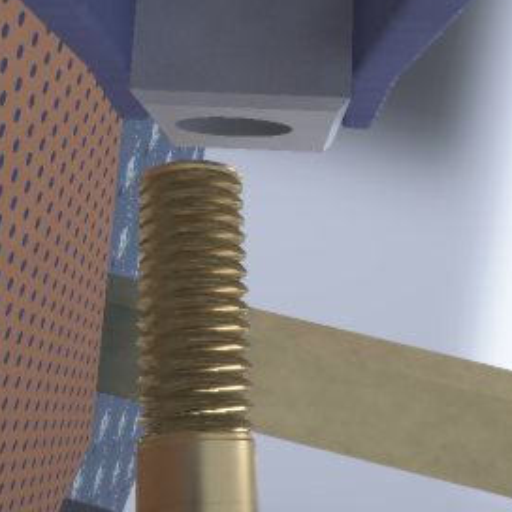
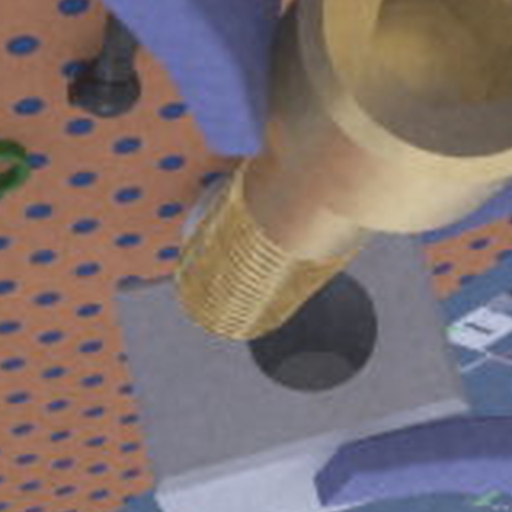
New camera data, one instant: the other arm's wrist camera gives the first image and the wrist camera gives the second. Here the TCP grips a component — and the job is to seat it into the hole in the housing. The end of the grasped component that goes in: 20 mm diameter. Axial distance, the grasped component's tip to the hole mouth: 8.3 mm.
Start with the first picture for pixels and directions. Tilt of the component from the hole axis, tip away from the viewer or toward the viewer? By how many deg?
15 degrees away

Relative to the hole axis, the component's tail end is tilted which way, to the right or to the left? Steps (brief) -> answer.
Tip at (190, 178)
50 mm back along its center line: (196, 470)
If it were straight, that would be at (172, 464)
The difference has a component of 25.1 px to the right
At about 5.97 px/mm, that's 25.1 / 5.97 = 4.2 mm
Its tail end leans asin(4.2 / 50) = 5° that way, so its tip points to the left
Answer: right

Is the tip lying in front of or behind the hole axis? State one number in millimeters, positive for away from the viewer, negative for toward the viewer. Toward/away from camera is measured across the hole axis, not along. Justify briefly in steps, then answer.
The first picture: tip at (190, 178), hole at (233, 127)
The second picture: tip at (235, 280), hole at (312, 327)
Let g be the gap along the axis, d the offset away from the first picture's camera, and s the offset to the right in the first picture
s ≈ -7.4 mm
In the first picture it looks 9.9 mm out along the axis: 0.99 g + 0.16 d = 9.9
In the second picture it looks -11.8 mm across the axis (right is positive): -0.99 d + 0.14 s = -11.8
Solving: g = 8.2 mm, d = 10.9 mm
Answer: 10.9

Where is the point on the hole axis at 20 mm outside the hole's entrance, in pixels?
(227, 241)

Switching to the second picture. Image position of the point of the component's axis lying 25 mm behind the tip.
(274, 235)

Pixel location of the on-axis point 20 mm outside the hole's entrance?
(311, 290)

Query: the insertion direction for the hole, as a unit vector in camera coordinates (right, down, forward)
[-0.11, 0.42, 0.90]

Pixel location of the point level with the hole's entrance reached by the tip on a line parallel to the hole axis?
(238, 295)

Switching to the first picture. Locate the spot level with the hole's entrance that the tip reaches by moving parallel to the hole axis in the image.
(193, 134)

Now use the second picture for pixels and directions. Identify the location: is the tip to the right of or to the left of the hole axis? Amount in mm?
11.2 mm left

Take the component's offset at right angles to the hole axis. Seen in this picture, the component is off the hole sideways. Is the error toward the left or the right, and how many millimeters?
Toward the left, 11.2 mm

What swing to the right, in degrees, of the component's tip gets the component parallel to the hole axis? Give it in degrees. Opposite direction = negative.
16

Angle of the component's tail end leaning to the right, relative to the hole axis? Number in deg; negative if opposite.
16
